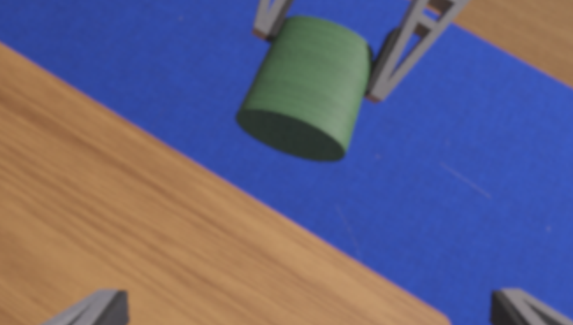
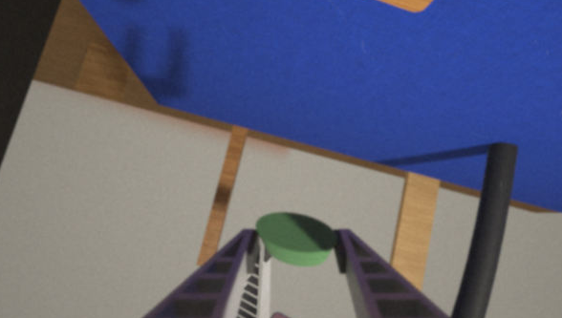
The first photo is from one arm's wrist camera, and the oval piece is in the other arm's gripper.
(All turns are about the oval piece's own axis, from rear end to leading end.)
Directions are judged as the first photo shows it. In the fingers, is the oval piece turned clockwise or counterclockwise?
counterclockwise
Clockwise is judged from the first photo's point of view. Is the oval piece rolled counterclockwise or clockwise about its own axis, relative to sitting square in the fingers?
counterclockwise
